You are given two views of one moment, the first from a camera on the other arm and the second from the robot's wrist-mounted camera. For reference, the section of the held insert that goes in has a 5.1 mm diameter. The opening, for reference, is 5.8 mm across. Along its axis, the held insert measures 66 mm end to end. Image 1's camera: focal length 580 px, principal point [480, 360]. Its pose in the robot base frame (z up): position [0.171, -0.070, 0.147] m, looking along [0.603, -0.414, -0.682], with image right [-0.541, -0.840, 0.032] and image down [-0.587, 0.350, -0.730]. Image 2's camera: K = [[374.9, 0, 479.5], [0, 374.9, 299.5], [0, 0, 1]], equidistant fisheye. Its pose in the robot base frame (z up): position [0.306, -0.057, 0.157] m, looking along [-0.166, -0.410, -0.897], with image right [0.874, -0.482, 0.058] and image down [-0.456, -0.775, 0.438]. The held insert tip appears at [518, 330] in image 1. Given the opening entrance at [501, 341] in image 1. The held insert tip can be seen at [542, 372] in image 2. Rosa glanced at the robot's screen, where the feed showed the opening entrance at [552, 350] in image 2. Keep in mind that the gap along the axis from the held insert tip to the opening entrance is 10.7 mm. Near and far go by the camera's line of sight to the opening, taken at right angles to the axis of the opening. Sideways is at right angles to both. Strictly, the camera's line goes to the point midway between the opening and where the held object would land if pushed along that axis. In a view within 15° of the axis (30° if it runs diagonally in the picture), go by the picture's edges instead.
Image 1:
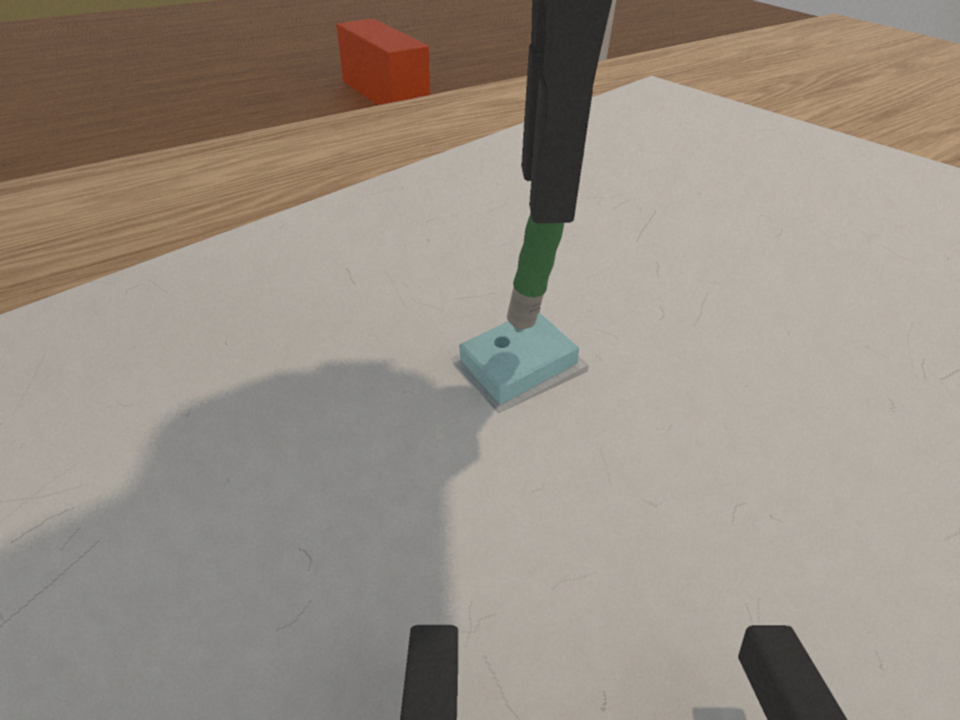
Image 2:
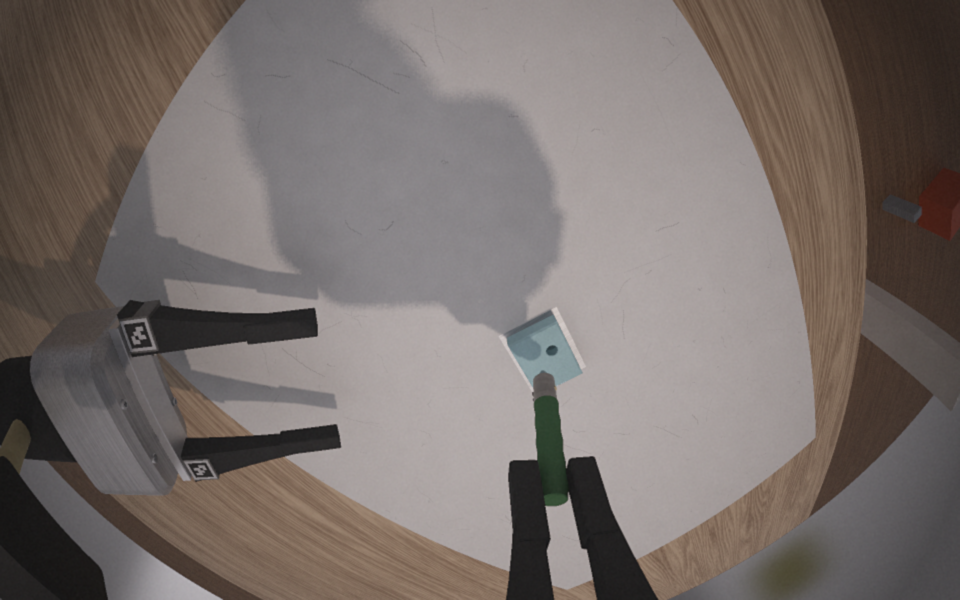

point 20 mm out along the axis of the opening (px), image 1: [500, 298]
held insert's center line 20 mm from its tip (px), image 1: [529, 286]
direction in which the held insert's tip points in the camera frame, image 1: [-0.13, 0.64, 0.76]
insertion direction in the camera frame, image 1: [0.05, 0.70, 0.72]
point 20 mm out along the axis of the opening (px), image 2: [560, 372]
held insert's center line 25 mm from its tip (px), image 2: [546, 412]
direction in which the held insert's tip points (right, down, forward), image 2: [0.06, -0.51, 0.86]
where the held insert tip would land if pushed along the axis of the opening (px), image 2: [539, 360]
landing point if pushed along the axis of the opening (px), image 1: [518, 352]
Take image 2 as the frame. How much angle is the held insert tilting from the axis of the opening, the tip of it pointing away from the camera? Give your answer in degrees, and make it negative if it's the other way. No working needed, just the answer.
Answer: -8
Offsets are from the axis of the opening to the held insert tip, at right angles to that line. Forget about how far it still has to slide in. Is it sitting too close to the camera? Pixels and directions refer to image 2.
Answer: No
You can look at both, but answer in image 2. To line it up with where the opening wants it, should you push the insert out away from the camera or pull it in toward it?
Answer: Pull in
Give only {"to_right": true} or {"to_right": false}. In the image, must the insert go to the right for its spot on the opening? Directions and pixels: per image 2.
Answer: {"to_right": true}
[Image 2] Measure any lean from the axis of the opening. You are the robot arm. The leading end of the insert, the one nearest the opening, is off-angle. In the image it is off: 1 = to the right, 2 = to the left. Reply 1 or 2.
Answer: 1
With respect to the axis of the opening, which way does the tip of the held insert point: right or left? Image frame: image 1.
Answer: left
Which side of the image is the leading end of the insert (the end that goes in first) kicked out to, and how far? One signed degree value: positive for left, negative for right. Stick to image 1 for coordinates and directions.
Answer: 10°
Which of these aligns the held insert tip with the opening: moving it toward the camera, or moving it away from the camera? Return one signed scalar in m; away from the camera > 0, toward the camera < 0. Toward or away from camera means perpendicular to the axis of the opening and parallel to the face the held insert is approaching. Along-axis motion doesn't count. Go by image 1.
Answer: 0.005
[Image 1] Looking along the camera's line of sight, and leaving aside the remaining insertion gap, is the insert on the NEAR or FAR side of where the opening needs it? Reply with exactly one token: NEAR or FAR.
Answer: NEAR
